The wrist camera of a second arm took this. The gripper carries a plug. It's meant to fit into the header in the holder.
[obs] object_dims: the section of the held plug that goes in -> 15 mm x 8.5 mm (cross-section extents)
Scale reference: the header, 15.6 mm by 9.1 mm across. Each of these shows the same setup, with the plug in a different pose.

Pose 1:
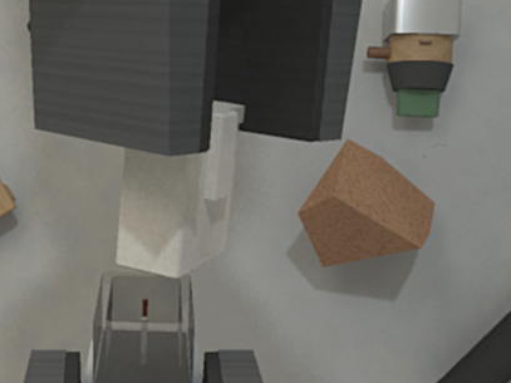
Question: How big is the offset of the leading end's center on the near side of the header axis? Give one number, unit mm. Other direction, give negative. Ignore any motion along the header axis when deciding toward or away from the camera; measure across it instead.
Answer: +0.1

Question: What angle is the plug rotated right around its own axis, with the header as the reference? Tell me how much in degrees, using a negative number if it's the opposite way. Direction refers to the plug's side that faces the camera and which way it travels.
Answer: -26

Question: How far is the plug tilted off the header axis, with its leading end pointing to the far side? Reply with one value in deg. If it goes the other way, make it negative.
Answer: -2

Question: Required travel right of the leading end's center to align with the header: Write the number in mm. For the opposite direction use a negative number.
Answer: -3.3

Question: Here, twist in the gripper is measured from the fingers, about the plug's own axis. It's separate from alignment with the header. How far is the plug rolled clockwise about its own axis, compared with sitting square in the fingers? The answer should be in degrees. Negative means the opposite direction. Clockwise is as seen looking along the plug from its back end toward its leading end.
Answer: -20

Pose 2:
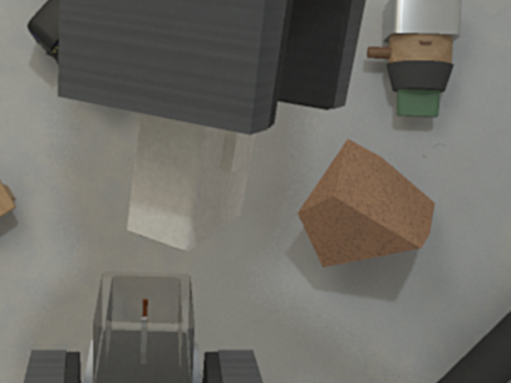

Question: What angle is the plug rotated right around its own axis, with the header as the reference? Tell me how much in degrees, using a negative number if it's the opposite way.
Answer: -29

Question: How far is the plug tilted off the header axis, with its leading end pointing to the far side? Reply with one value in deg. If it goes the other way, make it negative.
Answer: +7

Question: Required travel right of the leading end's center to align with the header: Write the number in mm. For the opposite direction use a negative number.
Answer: -4.7

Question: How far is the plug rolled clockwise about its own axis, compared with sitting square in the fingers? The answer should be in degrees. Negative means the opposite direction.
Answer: -1

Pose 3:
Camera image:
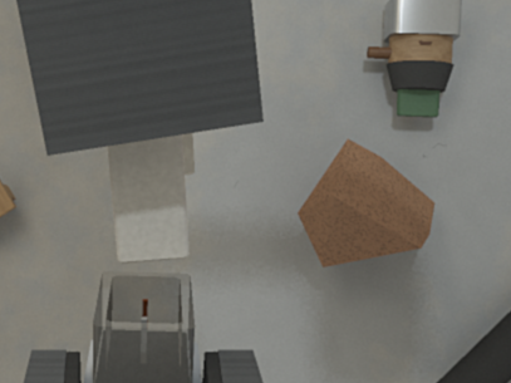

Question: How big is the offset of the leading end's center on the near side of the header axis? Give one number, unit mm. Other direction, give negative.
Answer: -1.4

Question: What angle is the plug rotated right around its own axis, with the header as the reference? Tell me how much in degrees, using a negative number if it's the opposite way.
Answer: +3

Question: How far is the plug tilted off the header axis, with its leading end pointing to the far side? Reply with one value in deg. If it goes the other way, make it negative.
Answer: +4

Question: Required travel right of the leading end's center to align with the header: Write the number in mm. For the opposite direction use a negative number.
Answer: -0.6

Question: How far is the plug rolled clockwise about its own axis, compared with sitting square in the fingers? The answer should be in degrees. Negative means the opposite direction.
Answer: 0

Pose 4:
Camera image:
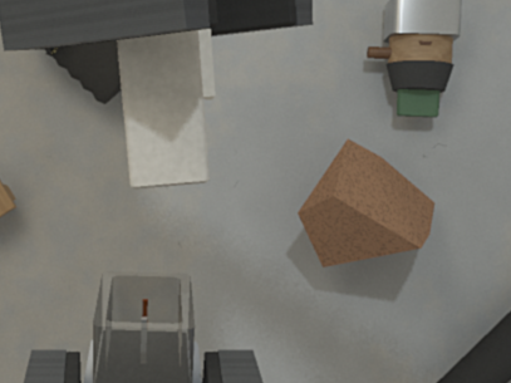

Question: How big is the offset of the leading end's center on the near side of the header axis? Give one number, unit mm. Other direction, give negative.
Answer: +4.9

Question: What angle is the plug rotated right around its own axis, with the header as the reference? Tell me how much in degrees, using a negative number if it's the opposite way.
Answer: -1

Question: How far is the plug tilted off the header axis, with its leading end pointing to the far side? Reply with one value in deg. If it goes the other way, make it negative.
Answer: -7

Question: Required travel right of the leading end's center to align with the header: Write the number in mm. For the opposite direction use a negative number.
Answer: -2.6

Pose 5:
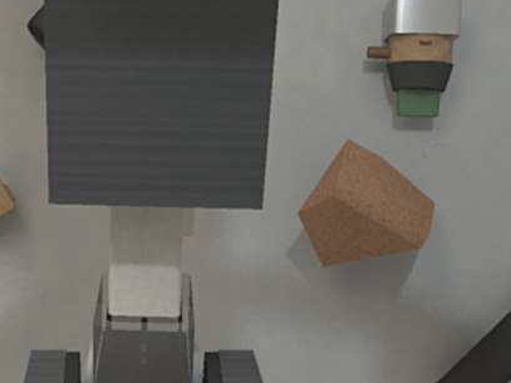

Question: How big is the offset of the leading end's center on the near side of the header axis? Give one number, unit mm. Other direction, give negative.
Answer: 0.0

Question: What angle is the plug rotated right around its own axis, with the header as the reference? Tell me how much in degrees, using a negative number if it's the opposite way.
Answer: 0

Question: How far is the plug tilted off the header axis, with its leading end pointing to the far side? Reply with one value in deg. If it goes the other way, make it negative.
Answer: 0

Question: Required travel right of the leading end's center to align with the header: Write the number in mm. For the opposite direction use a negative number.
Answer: 0.0

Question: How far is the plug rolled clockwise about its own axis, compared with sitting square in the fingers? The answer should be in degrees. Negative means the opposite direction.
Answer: 0

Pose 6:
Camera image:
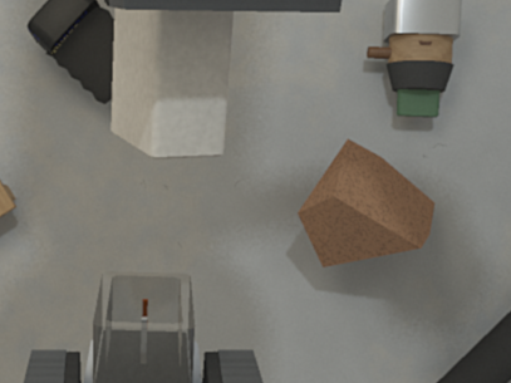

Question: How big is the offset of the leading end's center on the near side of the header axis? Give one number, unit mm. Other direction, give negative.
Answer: +4.1

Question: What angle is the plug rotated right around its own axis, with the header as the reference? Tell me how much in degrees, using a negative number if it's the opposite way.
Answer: +21

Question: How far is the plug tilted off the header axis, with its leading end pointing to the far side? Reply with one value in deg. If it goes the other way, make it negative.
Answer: 0

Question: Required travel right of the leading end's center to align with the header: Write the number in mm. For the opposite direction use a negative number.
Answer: -1.8

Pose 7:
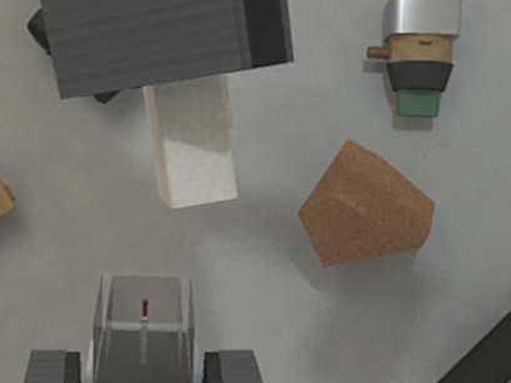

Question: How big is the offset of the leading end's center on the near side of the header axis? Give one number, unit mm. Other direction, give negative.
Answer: -9.7

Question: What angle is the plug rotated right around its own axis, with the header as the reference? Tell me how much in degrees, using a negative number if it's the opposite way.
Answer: +7

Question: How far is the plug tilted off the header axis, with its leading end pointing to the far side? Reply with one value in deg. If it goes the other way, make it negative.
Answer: -8

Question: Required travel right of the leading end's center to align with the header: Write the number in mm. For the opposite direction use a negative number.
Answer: -6.3

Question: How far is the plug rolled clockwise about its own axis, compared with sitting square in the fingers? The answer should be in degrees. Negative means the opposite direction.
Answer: -26
